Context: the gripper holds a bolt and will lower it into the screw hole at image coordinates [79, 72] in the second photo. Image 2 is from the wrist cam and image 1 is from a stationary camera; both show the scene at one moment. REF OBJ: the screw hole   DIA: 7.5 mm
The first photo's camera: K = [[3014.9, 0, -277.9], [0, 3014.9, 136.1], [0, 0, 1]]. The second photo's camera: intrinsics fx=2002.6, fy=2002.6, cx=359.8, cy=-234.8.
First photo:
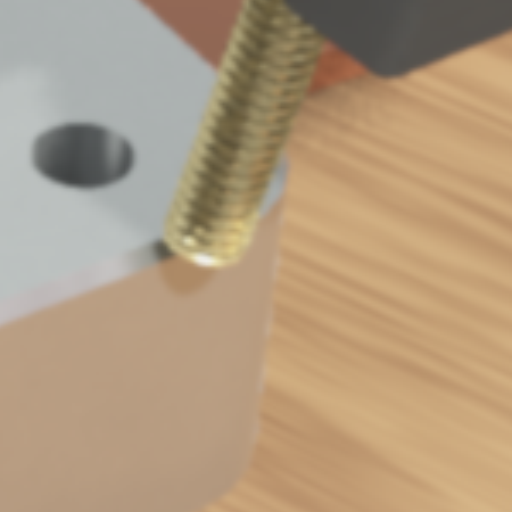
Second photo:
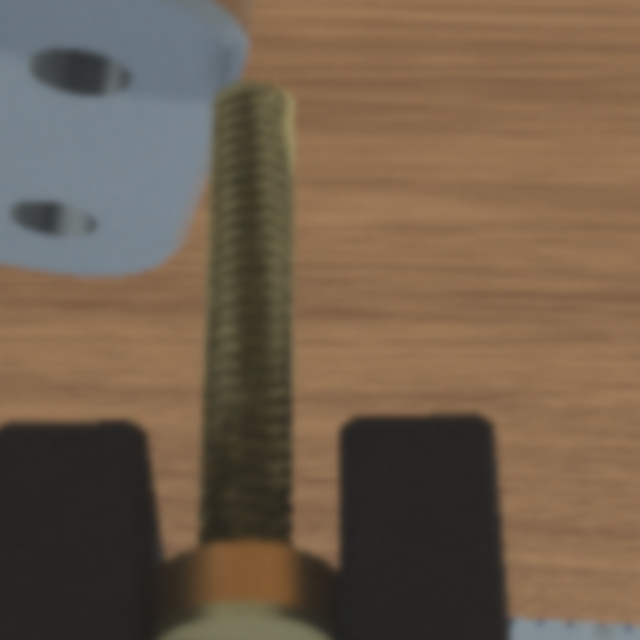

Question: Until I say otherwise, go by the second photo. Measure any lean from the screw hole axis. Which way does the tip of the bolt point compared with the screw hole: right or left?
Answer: Left

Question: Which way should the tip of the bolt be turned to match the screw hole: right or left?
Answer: Right

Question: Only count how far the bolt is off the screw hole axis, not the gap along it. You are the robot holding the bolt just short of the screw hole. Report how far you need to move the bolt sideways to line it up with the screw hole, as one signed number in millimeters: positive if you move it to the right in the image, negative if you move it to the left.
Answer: -13 mm

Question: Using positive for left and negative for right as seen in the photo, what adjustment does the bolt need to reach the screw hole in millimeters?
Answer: +13 mm

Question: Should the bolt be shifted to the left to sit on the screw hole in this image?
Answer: Yes

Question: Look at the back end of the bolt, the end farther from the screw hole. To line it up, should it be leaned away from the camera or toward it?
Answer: Away
